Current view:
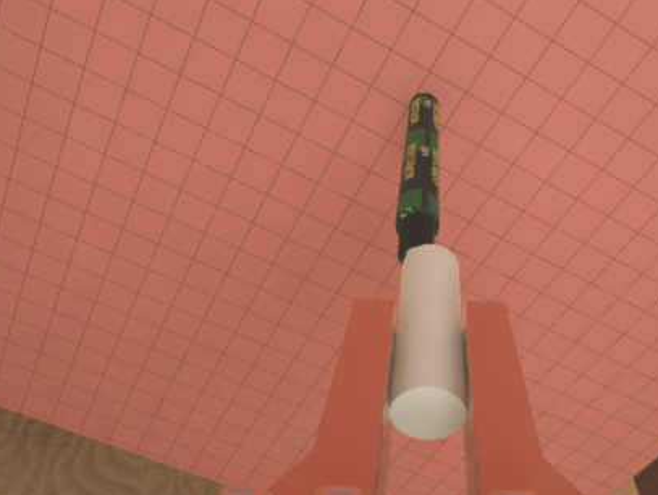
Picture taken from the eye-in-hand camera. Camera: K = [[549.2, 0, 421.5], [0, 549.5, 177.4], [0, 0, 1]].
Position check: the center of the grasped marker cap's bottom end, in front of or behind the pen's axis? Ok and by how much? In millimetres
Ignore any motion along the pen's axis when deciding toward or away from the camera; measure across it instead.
4 mm in front
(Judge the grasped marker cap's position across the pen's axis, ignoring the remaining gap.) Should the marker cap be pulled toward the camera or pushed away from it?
pushed
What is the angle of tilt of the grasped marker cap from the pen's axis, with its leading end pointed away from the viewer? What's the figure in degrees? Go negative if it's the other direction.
0
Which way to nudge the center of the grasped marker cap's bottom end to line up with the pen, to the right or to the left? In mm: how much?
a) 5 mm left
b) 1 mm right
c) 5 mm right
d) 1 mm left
a
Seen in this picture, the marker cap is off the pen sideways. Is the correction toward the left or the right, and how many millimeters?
Toward the left, 5 mm
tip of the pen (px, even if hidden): x=414, y=277
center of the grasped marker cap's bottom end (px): x=430, y=266
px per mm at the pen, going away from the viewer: 2.8
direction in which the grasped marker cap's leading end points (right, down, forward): [0.02, -0.47, 0.88]
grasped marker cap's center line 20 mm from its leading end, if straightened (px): x=429, y=316
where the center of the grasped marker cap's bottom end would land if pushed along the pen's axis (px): x=430, y=266
